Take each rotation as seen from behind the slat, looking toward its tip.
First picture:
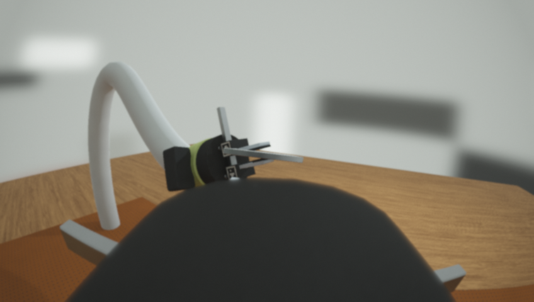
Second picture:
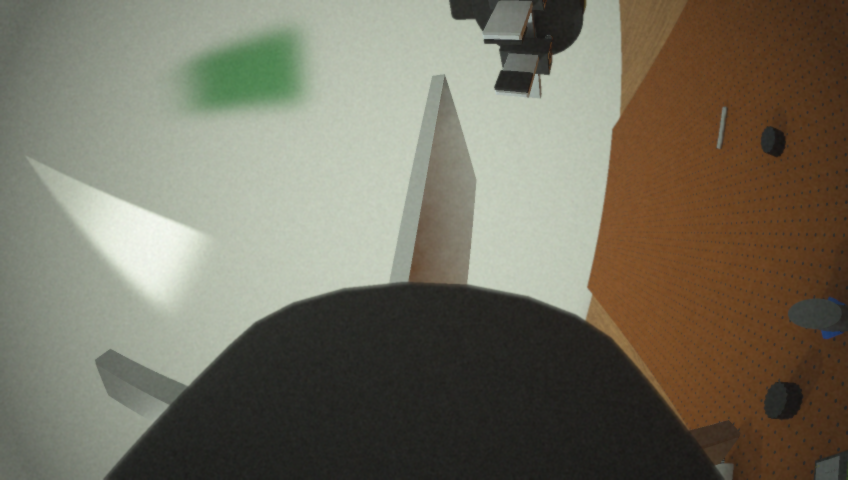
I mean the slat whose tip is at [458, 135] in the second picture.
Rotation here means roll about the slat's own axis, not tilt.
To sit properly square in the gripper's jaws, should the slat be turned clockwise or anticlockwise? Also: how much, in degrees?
clockwise, 20 deg
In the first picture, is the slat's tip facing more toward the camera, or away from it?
toward
